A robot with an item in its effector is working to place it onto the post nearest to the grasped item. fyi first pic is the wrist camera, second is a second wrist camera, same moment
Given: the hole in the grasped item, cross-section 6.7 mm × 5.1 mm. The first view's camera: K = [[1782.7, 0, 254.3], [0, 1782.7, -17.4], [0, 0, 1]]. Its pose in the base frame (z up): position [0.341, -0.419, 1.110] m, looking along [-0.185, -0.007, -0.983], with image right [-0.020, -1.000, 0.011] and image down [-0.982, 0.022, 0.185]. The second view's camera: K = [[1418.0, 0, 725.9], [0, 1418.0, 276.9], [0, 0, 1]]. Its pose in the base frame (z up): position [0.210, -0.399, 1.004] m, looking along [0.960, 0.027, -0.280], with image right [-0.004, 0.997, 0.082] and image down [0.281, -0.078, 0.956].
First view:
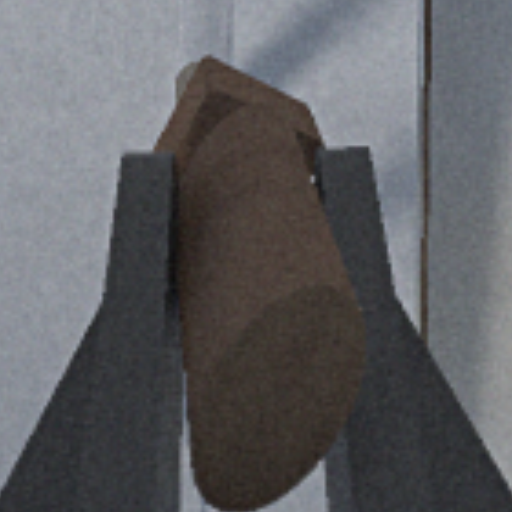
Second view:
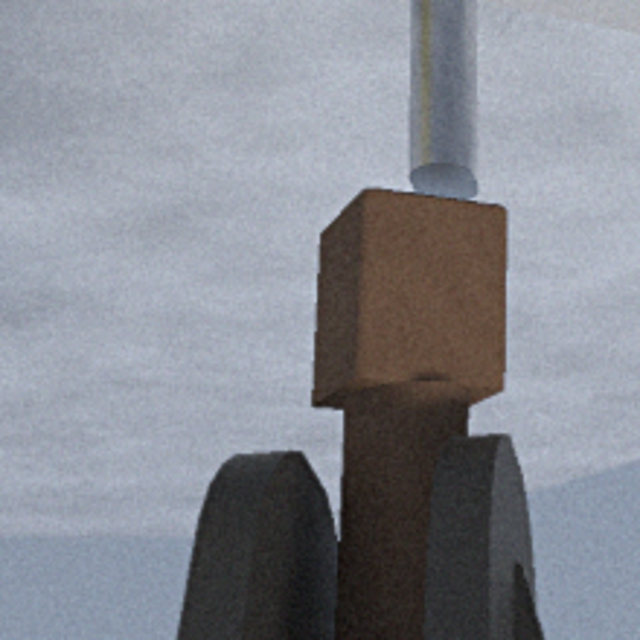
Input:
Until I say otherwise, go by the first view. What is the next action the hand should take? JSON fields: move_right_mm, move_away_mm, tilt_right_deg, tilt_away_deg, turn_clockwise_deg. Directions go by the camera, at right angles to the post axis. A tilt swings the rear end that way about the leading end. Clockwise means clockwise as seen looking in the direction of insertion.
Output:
{"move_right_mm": -1.9, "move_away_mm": -2.4, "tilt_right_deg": -3, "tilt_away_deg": 9, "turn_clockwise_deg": -30}
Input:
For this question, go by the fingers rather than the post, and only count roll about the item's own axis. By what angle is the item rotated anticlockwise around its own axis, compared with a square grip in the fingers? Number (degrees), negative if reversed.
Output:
-29
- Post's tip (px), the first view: [203, 95]
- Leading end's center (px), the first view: [225, 141]
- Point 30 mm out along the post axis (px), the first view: [197, 265]
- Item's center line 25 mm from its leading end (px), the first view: [244, 233]
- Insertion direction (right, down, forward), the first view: [-0.01, -0.32, 0.95]
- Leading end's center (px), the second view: [411, 218]
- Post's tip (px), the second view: [444, 183]
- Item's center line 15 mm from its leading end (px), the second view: [404, 436]
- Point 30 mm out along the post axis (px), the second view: [444, 606]
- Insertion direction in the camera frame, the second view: [-0.08, -0.91, 0.41]
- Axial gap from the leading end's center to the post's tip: 3.9 mm
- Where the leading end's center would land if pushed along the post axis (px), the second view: [412, 169]
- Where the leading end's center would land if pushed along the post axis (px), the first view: [225, 122]
